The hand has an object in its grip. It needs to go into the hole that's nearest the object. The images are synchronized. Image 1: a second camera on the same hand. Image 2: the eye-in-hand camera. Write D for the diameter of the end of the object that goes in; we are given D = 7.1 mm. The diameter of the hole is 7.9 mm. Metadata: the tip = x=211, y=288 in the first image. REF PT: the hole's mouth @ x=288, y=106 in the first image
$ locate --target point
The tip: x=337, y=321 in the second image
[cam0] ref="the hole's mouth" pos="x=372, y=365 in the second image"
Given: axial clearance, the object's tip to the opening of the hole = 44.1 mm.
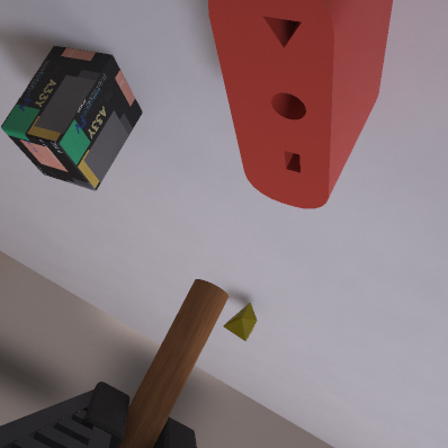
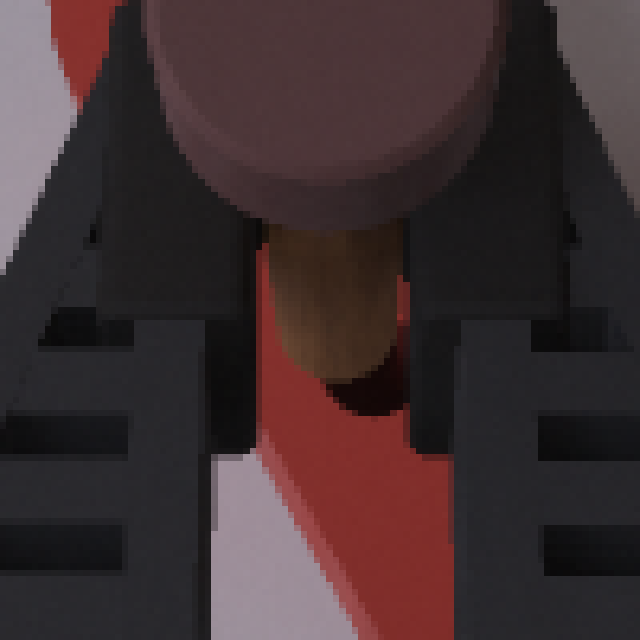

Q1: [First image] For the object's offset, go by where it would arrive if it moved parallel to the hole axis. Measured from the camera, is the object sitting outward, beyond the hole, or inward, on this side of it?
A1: Inward

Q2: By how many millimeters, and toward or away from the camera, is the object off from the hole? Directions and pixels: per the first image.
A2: 3.9 mm toward the camera.

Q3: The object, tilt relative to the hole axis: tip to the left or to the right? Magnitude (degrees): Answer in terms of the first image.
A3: 0 degrees
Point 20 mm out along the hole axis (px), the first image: x=247, y=184
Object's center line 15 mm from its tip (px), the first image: x=175, y=359
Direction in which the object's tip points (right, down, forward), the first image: [0.46, -0.87, 0.18]
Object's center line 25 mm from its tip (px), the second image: x=333, y=231
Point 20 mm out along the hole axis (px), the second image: x=376, y=318
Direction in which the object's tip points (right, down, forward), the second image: [0.06, 0.20, 0.98]
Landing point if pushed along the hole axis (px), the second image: x=336, y=423
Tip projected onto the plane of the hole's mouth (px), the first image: x=308, y=102
